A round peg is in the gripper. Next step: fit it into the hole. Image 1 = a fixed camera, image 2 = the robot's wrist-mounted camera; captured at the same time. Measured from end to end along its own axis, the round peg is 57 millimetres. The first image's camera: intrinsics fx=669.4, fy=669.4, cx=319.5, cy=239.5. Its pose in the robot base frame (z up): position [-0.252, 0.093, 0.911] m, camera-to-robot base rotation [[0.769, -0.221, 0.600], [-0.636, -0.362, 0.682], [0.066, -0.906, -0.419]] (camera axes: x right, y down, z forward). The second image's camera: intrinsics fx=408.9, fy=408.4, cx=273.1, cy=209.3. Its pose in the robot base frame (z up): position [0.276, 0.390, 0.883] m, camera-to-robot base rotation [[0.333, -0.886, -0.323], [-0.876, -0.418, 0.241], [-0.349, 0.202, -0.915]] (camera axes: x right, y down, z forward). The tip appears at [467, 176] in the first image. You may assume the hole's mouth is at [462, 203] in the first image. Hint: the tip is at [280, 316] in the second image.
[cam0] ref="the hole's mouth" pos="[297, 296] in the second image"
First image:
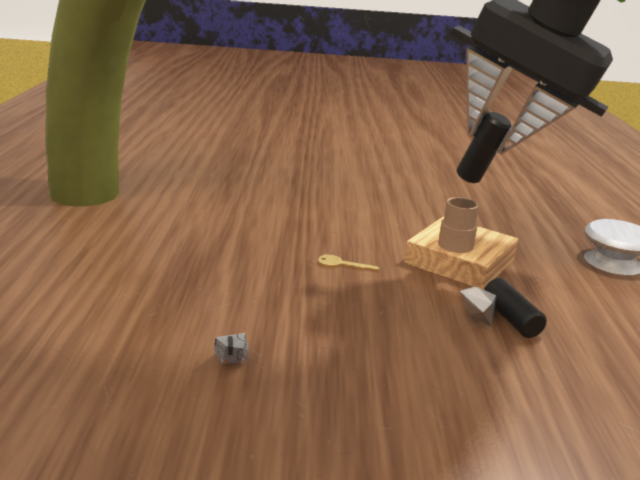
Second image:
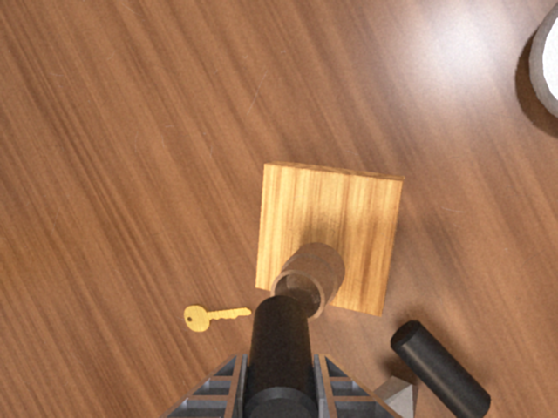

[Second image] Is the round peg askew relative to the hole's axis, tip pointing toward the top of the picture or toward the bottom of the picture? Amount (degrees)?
up, 4°
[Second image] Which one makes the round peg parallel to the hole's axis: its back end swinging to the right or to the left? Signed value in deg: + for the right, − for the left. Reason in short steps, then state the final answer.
Tip at [280, 316]
50 mm back along its center line: [280, 406]
If it were straight, that would be at [225, 389]
The difference has a component of 52.6 px to the right
At about 3.16 px/mm, that's 52.6 / 3.16 = 16.6 mm
Its back end leans asin(16.6 / 50) = 19° that way, so its tip points to the left
Final answer: -19
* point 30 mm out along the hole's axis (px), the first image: [468, 169]
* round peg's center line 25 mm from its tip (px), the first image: [481, 151]
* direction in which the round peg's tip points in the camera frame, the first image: [-0.31, 0.74, 0.59]
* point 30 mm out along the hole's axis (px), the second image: [274, 326]
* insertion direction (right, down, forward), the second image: [0.35, -0.20, 0.92]
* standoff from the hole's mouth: 23.1 mm
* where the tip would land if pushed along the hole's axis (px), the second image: [297, 294]
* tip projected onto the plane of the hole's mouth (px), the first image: [463, 202]
